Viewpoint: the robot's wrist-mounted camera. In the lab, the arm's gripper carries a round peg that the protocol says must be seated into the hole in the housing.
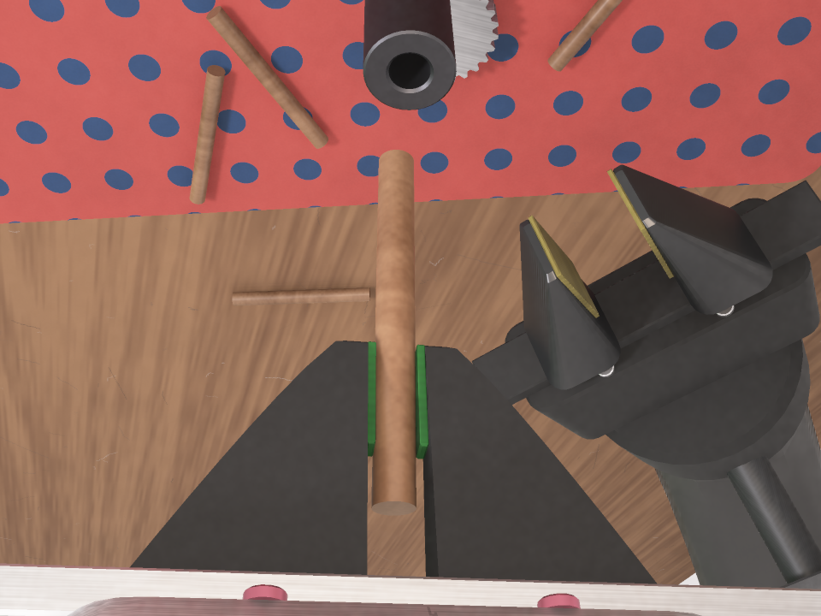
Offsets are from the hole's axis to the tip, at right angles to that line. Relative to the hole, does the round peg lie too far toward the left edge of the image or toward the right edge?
It lies too far toward the left edge.
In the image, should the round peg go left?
No
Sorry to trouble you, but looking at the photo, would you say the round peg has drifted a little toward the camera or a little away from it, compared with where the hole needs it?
away
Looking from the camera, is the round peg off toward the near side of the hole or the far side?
Far side
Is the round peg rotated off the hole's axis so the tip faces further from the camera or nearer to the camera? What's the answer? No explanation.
nearer
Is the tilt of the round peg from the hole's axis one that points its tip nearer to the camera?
yes
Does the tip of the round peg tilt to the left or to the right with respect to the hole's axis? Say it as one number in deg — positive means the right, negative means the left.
1.2
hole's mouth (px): [409, 73]
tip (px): [396, 161]
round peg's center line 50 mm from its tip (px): [394, 402]
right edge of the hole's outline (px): [430, 72]
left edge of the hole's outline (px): [388, 73]
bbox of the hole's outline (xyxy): [388, 55, 430, 90]
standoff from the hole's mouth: 4 mm
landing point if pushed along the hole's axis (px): [396, 148]
